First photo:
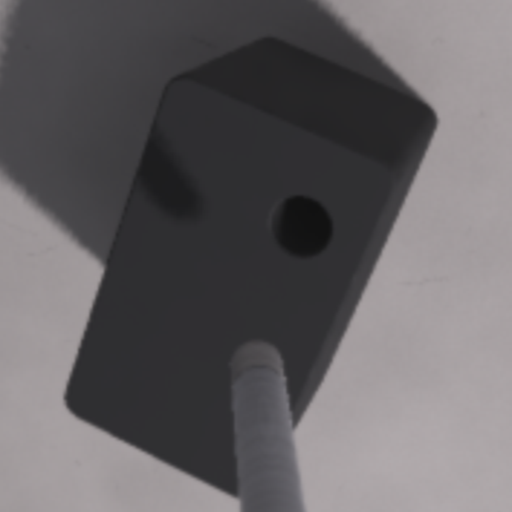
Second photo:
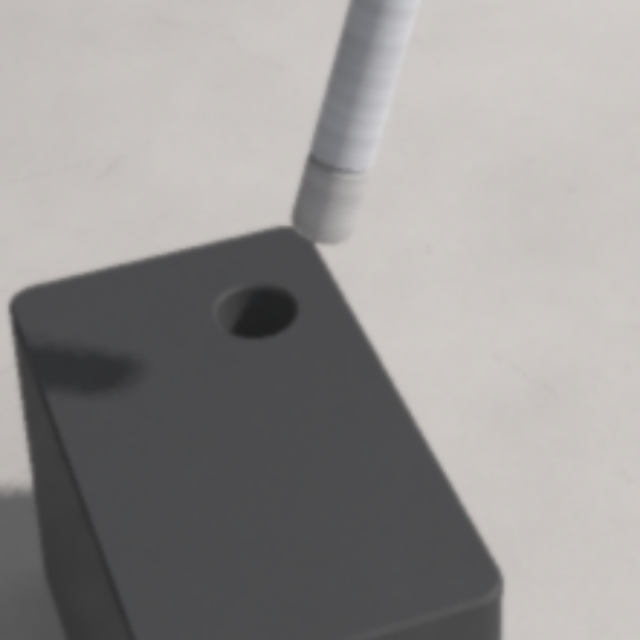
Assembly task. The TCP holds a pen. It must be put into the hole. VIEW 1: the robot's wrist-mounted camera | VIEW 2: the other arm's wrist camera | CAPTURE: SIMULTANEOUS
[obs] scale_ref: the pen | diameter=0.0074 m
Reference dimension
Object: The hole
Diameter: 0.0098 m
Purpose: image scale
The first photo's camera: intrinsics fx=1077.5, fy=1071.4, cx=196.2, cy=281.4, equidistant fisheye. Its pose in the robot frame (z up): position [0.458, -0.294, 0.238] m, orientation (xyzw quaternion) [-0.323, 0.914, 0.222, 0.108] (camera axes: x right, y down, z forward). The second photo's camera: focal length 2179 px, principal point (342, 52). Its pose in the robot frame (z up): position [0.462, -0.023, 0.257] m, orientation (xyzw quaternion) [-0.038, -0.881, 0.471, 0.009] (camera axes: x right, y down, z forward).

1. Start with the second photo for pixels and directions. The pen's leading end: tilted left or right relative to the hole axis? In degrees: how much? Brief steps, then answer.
Leading end at (319, 233)
20 mm back along its center line: (363, 74)
If it were straight, that would be at (315, 88)
The difference has a component of 50.5 px right
At about 9.14 px/mm, that's 50.5 / 9.14 = 5.5 mm
Its tail end leans asin(5.5 / 20) = 16° that way, so its leading end points left
=> 16° left

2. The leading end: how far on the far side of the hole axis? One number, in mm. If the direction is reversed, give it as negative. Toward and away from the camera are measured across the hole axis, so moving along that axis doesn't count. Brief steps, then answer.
The second photo: leading end at (319, 233), hole at (255, 310)
The first photo: leading end at (255, 360), hole at (300, 226)
Let g be the gap along the axis, d the offset away from the second photo's camera, and s the offset to the right in the second photo
s ≈ 8.0 mm
In the second photo it looks 8.2 mm out along the axis: 0.76 g + 0.65 d - 0.01 s = 8.2
In the first photo it looks 18.9 mm out along the axis: 0.39 g - 0.92 d = 18.9
Solving: g = 20.9 mm, d = -11.7 mm
=> -11.7

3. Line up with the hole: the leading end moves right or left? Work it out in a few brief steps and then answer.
Leading end at (319, 233), hole at (255, 310)
Gap along the axis ≈ 21.0 mm
Pushed straight in, it lands at (324, 371)
Its miss has a component of 65.7 px right
Scale that way ≈ 8.26 px/mm
Offset = 65.7 / 8.26 = 8.0 mm
=> left

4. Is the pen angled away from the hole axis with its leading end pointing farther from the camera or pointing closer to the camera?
closer
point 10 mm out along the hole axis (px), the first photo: (283, 245)
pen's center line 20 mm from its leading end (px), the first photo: (263, 427)
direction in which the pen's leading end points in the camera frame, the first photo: [0.00, -0.36, 0.93]
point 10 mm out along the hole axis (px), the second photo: (252, 246)
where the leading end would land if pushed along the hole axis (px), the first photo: (293, 308)

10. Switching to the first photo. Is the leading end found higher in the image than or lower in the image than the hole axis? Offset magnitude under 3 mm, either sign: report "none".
lower
